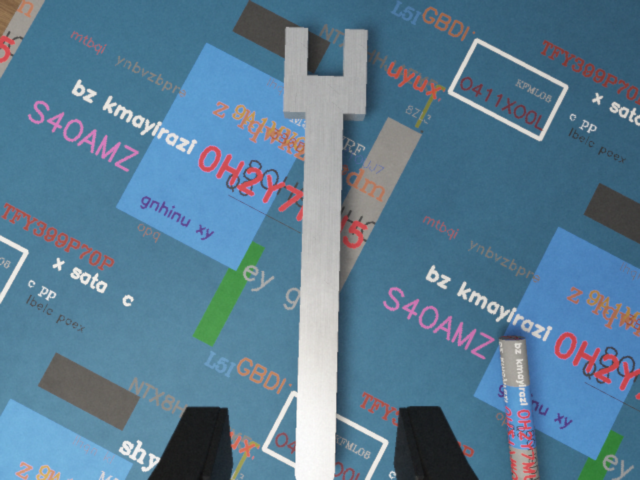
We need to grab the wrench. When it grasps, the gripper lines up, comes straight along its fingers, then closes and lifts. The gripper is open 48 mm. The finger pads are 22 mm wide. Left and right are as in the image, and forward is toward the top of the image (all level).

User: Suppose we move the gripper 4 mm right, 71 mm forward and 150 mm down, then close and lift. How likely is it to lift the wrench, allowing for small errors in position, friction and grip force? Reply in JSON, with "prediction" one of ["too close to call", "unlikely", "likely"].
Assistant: {"prediction": "likely"}

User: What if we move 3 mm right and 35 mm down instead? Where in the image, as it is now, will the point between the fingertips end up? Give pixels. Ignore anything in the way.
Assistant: (323, 397)

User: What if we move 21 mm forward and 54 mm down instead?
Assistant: (315, 332)
